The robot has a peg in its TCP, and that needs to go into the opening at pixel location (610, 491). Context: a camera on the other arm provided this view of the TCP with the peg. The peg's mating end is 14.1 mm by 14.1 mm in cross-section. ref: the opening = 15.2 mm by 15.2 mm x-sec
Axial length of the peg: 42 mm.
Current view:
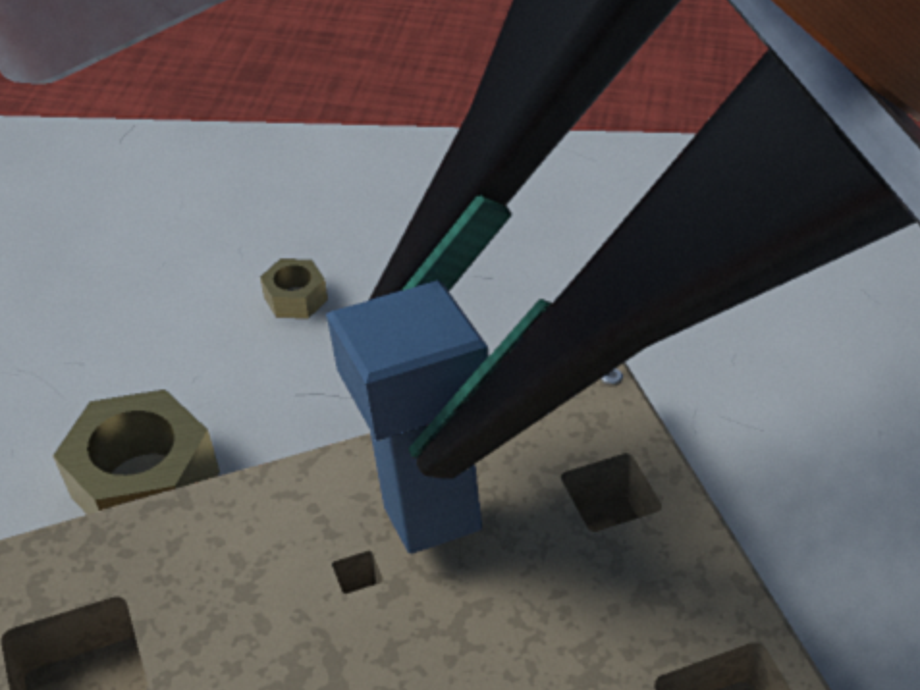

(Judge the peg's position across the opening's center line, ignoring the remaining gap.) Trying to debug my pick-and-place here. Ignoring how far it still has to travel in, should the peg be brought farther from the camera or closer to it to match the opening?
Farther
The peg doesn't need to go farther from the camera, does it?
Yes, it does.
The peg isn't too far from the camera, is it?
No, it isn't.
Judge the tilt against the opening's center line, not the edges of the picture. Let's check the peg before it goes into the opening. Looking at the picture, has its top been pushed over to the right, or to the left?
Left
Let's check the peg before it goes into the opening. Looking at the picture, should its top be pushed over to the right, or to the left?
Right
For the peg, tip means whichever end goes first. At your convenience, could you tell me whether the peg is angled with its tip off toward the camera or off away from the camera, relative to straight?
Toward
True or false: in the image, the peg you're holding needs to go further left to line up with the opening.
False
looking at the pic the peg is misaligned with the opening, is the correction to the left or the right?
to the right
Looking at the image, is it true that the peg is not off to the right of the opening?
Yes
